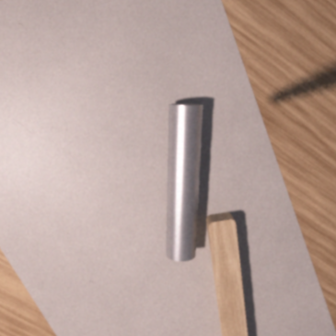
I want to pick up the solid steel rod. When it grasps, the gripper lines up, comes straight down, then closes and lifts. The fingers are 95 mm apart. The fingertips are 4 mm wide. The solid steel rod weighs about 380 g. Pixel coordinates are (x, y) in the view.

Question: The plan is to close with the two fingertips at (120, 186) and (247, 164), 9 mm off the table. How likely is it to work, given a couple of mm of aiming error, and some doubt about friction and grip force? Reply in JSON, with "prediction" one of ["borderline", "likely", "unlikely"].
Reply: {"prediction": "likely"}
